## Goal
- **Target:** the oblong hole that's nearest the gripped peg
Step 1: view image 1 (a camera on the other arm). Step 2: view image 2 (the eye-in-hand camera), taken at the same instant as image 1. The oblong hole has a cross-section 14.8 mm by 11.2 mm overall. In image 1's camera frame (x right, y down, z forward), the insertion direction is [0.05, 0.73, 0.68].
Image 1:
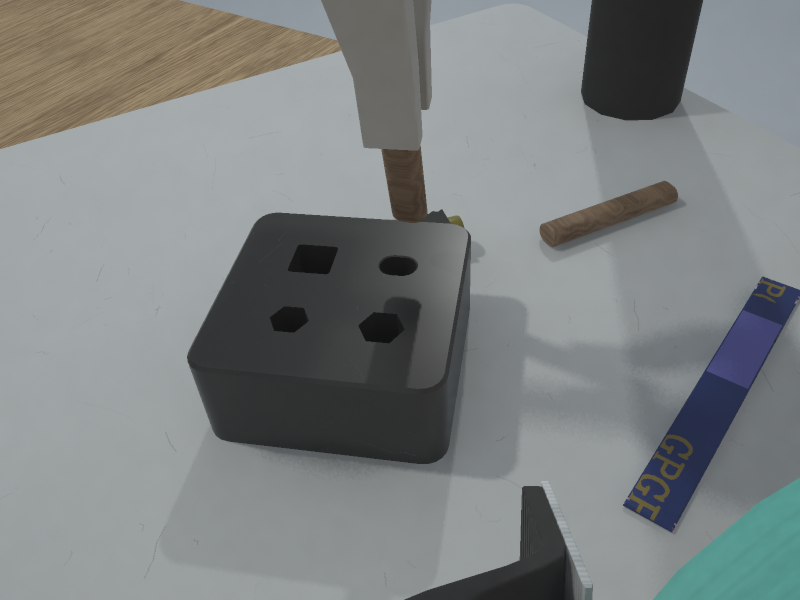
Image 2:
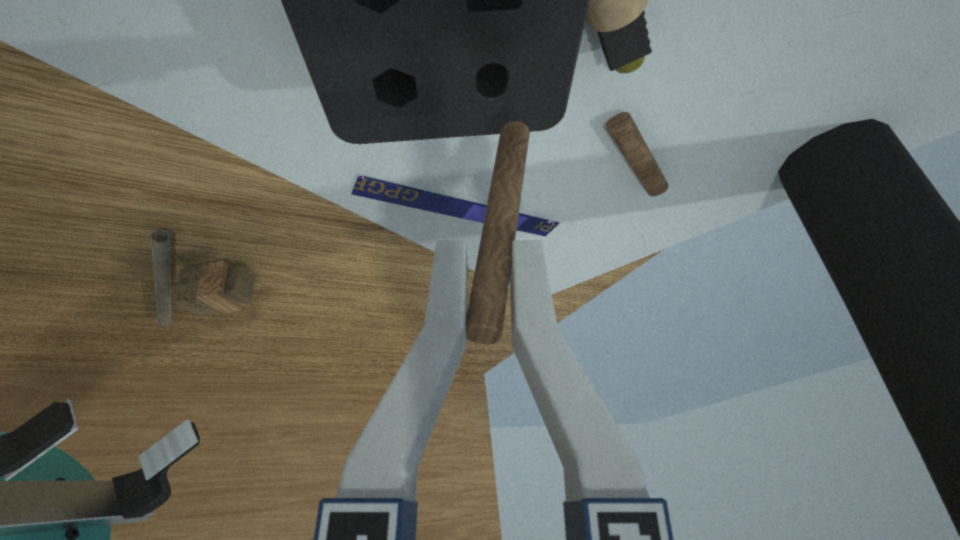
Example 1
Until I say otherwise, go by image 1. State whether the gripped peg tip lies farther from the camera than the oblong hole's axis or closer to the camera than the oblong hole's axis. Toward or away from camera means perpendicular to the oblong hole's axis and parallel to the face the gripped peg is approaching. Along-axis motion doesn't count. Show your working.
Image 1: leading end at (409, 212), oblong hole at (398, 265)
Image 2: leading end at (514, 135), oblong hole at (492, 82)
Let g be the gap along the axis, d the offset away from image 1's camera, and s the offset to the right in image 1
s ≈ 5.7 mm
In image 1 it looks 19.6 mm out along the axis: 0.76 g + 0.65 d - 0.01 s = 19.6
In image 2 it looks 4.6 mm across the axis (right is positive): 1.0 d + 0.04 s = 4.6
Solving: g = 22.1 mm, d = 4.4 mm
=> farther
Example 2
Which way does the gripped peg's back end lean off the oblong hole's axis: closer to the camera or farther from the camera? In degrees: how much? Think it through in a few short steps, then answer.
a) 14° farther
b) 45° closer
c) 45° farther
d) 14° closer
If it were straight, the gripped peg would be seen about 54° from end-on
It's seen about 40° from end-on
Its back end leans 54 - 40 = 14° closer to the camera, so its leading end points farther from the camera
=> d
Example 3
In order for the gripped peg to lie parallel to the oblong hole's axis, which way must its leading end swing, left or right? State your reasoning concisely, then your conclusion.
Leading end at (409, 212)
30 mm back along its center line: (402, 157)
If it were straight, that would be at (406, 143)
The difference has a component of 4.9 px left
At about 2.87 px/mm, that's 4.9 / 2.87 = 1.7 mm
Its back end leans asin(1.7 / 30) = 3° that way, so its leading end points right
=> left
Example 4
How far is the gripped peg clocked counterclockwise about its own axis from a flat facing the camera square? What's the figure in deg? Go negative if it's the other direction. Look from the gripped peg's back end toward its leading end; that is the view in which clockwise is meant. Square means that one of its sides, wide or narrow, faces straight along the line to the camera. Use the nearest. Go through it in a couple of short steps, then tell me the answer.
Across its leading end, its midline runs from (394, 210) to (425, 215)
Square to the camera, that would run from (393, 215) to (426, 210)
So it's rolled about 21° clockwise
=> -21
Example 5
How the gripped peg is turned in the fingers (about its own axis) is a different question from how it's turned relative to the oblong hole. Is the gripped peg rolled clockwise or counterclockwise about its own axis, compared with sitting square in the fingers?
clockwise
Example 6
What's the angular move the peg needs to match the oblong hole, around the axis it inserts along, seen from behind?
7 degrees counterclockwise
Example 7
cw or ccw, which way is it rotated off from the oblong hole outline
cw
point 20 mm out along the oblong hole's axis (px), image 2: (498, 121)
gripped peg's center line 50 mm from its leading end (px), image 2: (494, 257)
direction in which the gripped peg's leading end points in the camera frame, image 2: [0.15, -0.86, 0.48]
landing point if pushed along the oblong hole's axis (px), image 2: (506, 92)
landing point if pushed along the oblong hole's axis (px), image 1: (412, 257)
